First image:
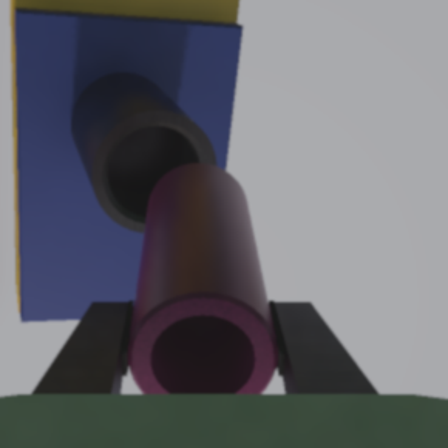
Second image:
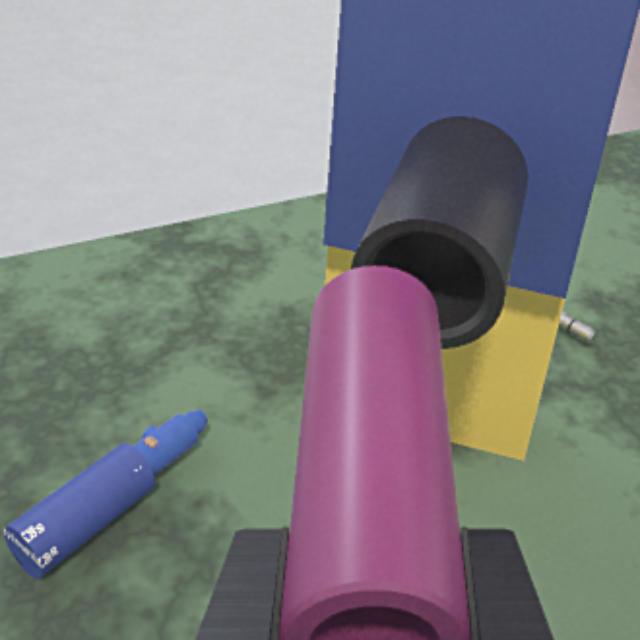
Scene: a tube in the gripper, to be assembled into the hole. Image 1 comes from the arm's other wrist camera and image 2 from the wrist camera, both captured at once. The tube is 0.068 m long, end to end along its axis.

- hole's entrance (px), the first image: x=155, y=174
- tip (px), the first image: x=198, y=211
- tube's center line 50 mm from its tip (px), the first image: x=201, y=308
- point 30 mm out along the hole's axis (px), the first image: x=182, y=215
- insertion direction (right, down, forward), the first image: [-0.25, -0.46, 0.85]
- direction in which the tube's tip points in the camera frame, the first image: [0.00, -0.47, 0.88]
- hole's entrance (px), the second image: x=426, y=286
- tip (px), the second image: x=374, y=318
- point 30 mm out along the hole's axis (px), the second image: x=394, y=379
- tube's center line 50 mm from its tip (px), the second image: x=374, y=532
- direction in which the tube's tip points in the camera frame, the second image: [0.00, -0.49, 0.87]
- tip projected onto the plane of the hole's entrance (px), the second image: x=395, y=266
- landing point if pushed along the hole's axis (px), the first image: x=180, y=187
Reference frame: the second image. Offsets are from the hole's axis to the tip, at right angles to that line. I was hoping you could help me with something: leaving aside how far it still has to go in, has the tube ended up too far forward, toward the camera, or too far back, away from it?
forward
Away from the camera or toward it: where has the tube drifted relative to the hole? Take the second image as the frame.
Toward it
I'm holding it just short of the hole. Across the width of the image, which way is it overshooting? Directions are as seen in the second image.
To the left.
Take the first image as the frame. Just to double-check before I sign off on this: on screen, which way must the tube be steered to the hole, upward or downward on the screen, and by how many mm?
Upward, 4 mm
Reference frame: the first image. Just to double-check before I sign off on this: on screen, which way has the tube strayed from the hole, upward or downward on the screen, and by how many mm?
Downward, 4 mm
